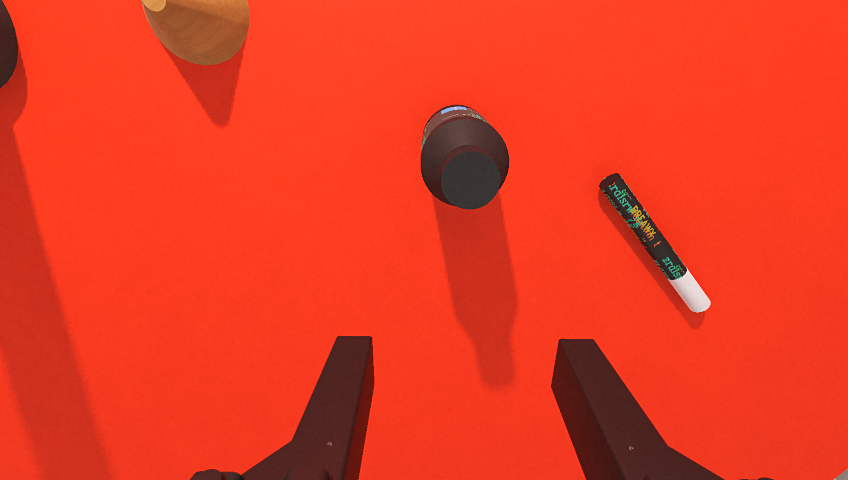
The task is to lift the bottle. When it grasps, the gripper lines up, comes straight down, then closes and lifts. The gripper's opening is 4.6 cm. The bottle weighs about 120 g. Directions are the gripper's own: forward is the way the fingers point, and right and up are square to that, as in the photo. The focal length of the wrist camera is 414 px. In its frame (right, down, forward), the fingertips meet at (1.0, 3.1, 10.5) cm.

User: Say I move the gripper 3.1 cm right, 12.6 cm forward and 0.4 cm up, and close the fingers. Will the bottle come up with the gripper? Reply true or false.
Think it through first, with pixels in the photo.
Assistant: Open fingertips: (460, 197) and (547, 198)
Their height above the table: 9.3 cm
Way in: a finger hits the bottle at (446, 194).
Answer: false

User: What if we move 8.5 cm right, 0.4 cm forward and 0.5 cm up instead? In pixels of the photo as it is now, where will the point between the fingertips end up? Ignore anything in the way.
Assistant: (796, 341)

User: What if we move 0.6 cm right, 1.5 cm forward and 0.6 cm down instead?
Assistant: (480, 344)

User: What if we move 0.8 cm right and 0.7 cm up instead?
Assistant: (496, 340)

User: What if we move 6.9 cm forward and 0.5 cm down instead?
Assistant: (450, 260)
